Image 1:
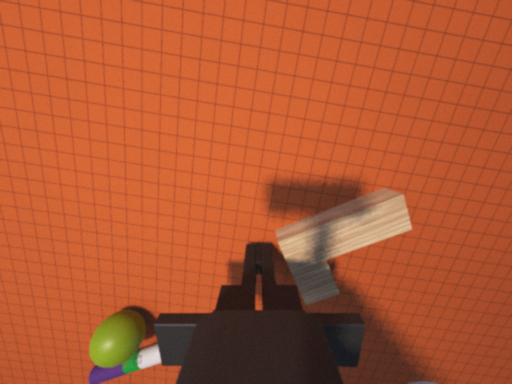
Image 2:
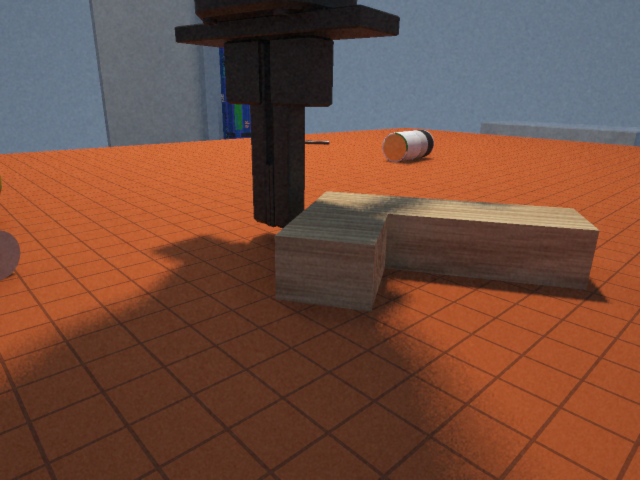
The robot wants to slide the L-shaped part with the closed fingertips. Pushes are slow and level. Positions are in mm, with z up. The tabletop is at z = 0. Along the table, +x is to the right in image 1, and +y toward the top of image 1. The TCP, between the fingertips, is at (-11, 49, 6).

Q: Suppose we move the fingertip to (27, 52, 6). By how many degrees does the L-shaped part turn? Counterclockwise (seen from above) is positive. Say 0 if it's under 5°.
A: 0
